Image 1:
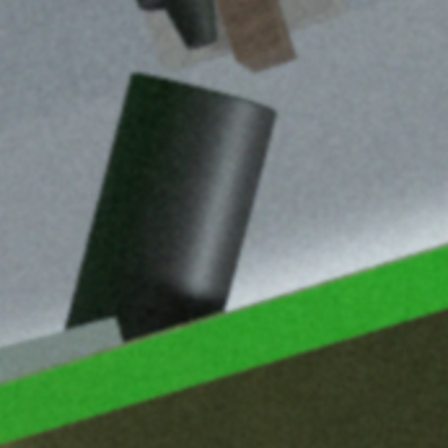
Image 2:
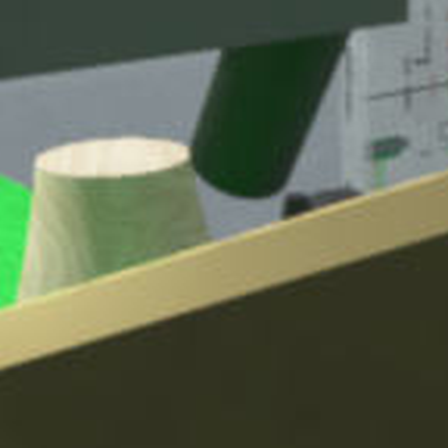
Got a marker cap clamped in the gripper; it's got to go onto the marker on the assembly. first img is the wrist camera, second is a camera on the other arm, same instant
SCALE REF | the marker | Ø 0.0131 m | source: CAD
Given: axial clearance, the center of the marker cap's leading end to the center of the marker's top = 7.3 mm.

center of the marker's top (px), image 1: (202, 44)
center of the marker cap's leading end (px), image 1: (204, 91)
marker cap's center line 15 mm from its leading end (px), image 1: (170, 224)
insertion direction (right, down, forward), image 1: [-0.30, -0.95, 0.08]
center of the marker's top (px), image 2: (296, 196)
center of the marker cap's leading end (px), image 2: (238, 163)
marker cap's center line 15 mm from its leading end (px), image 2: (266, 91)
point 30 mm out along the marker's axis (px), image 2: (292, 12)
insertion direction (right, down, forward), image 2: [0.05, 0.97, 0.24]
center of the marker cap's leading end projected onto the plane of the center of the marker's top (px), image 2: (240, 207)
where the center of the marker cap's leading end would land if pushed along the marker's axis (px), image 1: (185, 29)
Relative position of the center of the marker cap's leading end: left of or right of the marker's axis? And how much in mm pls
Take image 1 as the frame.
1.3 mm left
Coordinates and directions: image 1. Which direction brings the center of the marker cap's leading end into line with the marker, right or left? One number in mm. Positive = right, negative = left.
1.3
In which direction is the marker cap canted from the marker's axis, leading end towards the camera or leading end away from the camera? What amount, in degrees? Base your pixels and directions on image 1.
5.7° towards
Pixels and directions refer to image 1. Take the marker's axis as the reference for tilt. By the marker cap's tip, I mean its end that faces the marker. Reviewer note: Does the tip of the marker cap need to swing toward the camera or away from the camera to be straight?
The tip needs to swing 5.7° away from the camera.
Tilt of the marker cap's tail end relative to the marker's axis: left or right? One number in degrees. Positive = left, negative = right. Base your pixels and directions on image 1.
32.0
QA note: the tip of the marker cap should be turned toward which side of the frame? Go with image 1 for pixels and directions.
Left
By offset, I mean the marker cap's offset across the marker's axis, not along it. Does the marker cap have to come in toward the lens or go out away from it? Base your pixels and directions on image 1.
out
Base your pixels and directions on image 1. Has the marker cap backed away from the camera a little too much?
No
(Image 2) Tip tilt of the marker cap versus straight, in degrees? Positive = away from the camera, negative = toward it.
+27.4°
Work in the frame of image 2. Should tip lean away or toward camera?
toward
